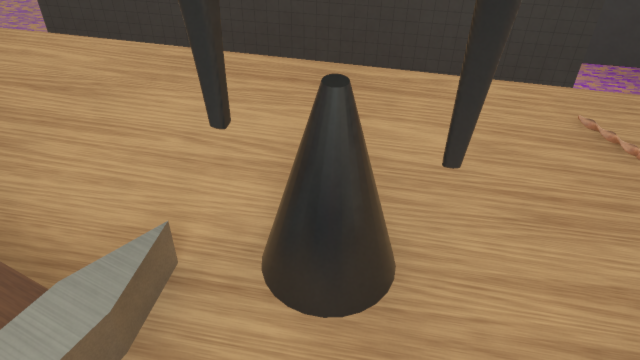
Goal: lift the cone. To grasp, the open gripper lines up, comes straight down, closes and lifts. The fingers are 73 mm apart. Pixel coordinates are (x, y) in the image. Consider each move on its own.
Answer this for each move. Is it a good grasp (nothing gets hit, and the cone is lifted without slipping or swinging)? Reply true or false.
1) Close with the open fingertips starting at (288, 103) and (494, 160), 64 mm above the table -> false
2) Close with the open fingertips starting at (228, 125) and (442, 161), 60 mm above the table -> true
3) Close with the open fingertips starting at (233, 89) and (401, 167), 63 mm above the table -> true
